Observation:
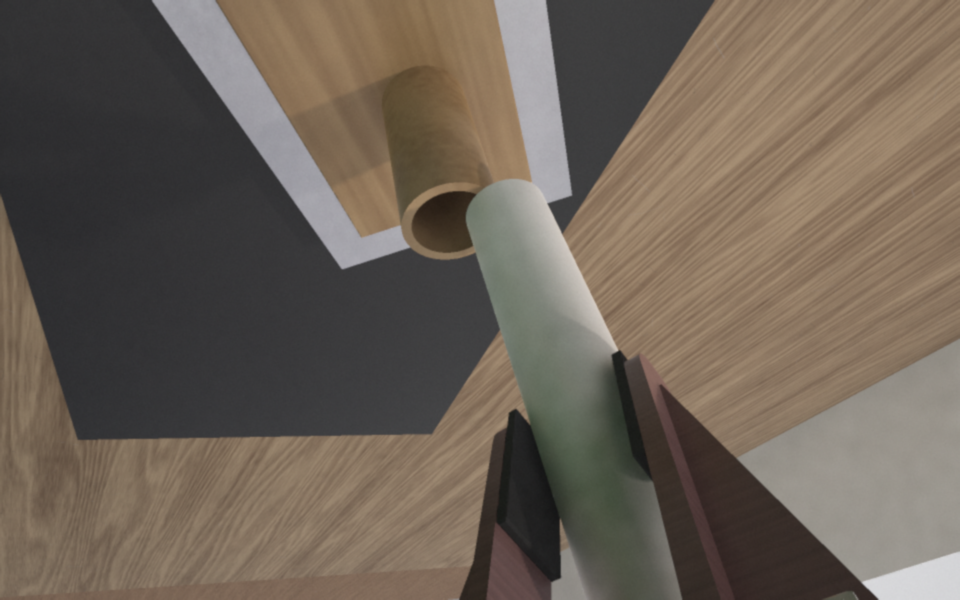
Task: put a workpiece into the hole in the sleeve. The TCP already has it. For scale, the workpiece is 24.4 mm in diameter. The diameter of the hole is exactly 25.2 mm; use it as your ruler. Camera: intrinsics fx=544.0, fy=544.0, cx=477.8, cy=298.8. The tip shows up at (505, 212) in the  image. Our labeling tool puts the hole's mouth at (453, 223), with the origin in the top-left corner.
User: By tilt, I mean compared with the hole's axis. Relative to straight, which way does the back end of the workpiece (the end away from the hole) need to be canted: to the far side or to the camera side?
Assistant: Far side

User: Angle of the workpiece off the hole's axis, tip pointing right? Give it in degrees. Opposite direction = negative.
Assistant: -1.8
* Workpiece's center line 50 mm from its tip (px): (557, 343)
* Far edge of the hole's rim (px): (462, 250)
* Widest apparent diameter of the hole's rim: 83 px
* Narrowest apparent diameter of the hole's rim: 60 px
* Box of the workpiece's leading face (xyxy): [466, 179, 544, 243]
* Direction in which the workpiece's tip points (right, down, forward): [-0.22, -0.73, 0.64]
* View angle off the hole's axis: 44.3°
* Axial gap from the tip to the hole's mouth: 1.1 mm
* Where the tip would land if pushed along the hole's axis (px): (504, 210)
